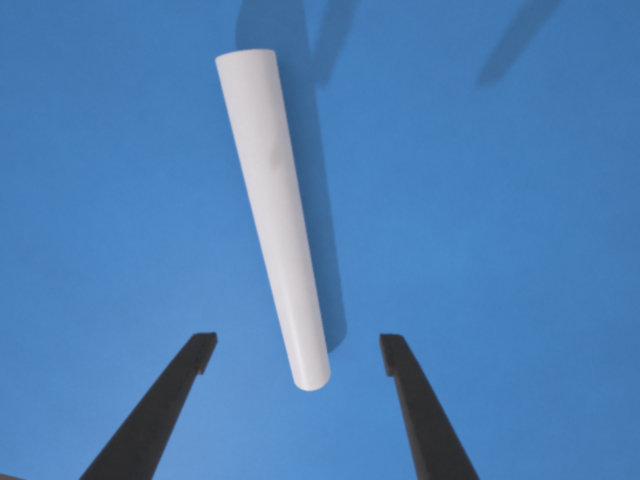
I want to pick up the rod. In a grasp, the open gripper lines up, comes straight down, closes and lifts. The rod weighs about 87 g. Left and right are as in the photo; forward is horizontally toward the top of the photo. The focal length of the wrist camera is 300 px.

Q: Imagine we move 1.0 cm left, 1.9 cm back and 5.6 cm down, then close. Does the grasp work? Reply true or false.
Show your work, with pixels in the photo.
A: Open fingertips: (235, 295) and (344, 295)
Their height above the table: 1.1 cm
Way in: clear.
The fingers overlap it by 1.4 cm from their tips.
Width at the pads: 2.6 cm
Once gripped, the pads press on it about 5° from head-on.
Weight: about 87 g
Center of mass: (286, 251), 3.1 cm horizontally from the middle of where it's gripped
The pads can hold that.
Answer: true

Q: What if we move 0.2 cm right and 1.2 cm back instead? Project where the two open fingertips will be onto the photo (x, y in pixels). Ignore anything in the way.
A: (226, 357) and (382, 359)

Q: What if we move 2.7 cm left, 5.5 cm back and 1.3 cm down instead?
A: (189, 401) and (315, 402)

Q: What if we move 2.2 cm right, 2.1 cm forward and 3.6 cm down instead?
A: (279, 252) and (415, 252)

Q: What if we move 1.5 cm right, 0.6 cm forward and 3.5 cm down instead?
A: (267, 278) and (398, 279)
